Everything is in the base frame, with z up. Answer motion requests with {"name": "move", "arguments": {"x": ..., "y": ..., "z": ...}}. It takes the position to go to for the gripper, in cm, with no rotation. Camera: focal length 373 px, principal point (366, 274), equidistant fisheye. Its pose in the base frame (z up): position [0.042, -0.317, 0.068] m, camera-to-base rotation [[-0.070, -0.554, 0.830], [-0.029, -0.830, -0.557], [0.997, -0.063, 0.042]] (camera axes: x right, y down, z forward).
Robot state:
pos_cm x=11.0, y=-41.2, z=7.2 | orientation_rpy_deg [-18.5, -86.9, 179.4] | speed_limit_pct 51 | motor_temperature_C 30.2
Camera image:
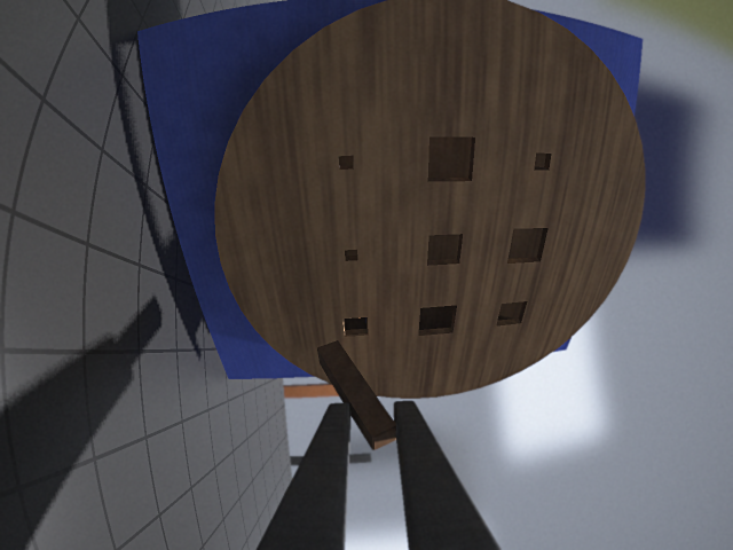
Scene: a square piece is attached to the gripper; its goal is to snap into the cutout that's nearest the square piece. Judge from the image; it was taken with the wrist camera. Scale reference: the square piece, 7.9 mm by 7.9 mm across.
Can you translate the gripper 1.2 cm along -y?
{"name": "move", "arguments": {"x": 11.0, "y": -42.4, "z": 7.2}}

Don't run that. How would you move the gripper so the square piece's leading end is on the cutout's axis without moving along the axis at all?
{"name": "move", "arguments": {"x": 11.0, "y": -41.2, "z": 8.2}}
